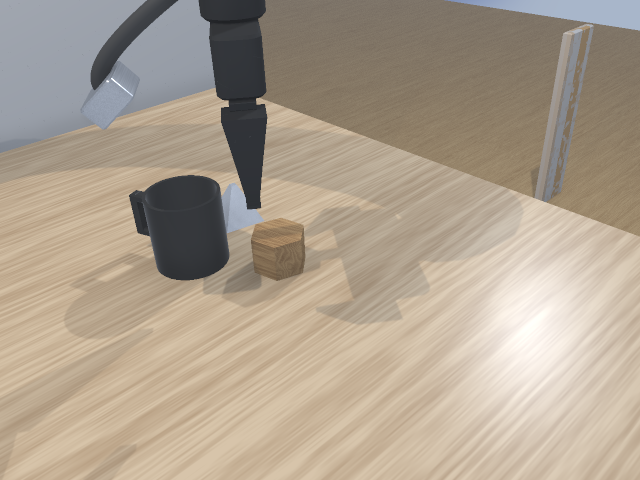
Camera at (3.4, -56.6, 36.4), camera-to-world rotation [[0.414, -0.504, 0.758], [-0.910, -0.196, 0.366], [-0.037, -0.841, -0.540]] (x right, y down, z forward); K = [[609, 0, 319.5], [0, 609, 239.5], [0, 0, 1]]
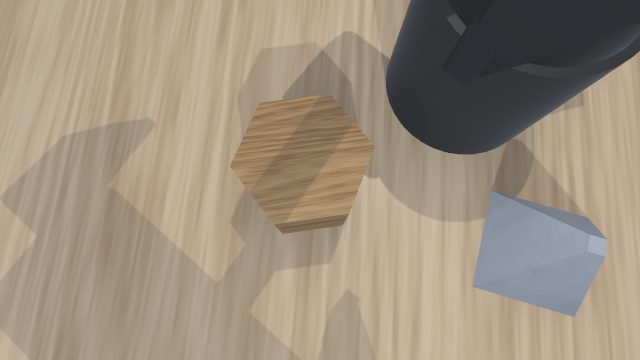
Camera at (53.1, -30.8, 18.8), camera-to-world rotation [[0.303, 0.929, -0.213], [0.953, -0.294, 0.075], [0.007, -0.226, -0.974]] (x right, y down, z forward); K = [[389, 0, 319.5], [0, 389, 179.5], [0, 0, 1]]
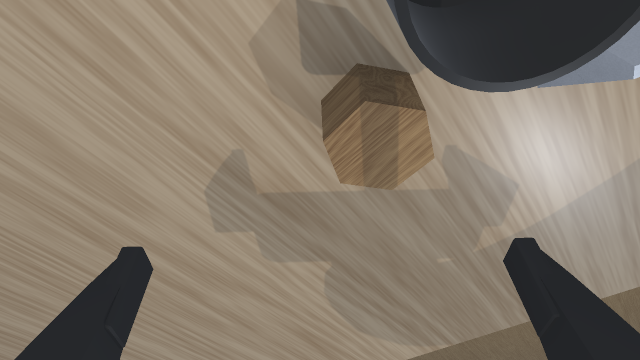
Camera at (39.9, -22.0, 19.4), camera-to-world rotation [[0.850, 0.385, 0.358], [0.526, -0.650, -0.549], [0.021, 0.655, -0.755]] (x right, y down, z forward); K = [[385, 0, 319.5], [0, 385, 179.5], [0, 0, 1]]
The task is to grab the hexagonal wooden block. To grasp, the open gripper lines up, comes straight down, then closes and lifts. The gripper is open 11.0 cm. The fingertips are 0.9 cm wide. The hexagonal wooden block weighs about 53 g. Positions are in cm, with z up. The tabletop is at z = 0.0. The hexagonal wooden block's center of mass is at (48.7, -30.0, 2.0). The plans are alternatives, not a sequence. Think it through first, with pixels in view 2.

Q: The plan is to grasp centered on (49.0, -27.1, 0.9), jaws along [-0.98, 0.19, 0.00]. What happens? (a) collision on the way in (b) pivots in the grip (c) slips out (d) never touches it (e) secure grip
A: Open fingertips: (349, 59) and (382, 280)
Their height above the table: 0.9 cm
Way in: clear.
The fingers overlap it by 3.1 cm from their tips.
They meet a corner or a slope.
That's too steep for friction to hold.
Answer: c

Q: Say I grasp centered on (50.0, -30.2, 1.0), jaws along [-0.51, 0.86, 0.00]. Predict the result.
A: Open fingertips: (224, 291) and (384, 117)
Their height above the table: 1.0 cm
Way in: a finger hits the mug at (453, 25).
Answer: A finger hits the mug on the way in.

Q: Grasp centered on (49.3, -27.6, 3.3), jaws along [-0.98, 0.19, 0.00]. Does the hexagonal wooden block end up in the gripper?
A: Open fingertips: (345, 39) and (383, 292)
Their height above the table: 3.3 cm
Way in: clear.
The fingers overlap it by 0.7 cm from their tips.
They meet a corner or a slope.
That's too steep for friction to hold.
Answer: No.

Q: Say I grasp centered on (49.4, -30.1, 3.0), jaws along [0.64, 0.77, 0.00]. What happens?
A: Open fingertips: (188, 131) and (431, 228)
Their height above the table: 3.0 cm
Way in: clear.
The fingers overlap it by 1.0 cm from their tips.
Width at the pads: 5.0 cm
Once gripped, the pads press on it head-on.
Weight: about 53 g
Center of mass: (304, 169), 0.6 cm horizontally from the middle of where it's gripped
The pads can hold that.
Answer: It's held firmly, and lifts cleanly.

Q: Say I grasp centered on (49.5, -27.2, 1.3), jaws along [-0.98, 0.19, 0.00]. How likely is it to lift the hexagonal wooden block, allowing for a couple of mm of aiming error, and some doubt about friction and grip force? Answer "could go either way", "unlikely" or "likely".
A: Open fingertips: (351, 63) and (385, 292)
Their height above the table: 1.3 cm
Way in: clear.
The fingers overlap it by 2.7 cm from their tips.
They meet a corner or a slope.
That's too steep for friction to hold.
Answer: unlikely
